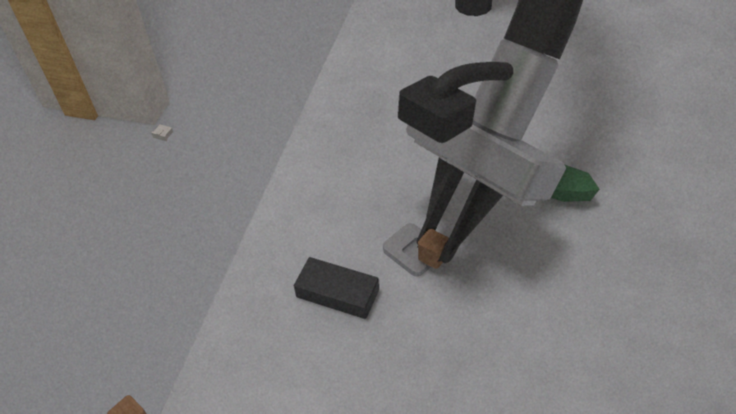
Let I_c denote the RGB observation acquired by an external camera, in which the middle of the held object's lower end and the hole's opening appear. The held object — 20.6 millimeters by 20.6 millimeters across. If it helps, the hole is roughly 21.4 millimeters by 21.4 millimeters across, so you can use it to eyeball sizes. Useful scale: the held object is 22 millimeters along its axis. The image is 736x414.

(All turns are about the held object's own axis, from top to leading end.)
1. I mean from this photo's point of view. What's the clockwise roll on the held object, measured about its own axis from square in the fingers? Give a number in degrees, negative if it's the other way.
-9
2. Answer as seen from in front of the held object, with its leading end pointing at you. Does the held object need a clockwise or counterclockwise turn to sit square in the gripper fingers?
counterclockwise
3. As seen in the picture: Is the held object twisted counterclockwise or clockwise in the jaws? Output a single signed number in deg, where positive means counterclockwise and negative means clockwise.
9
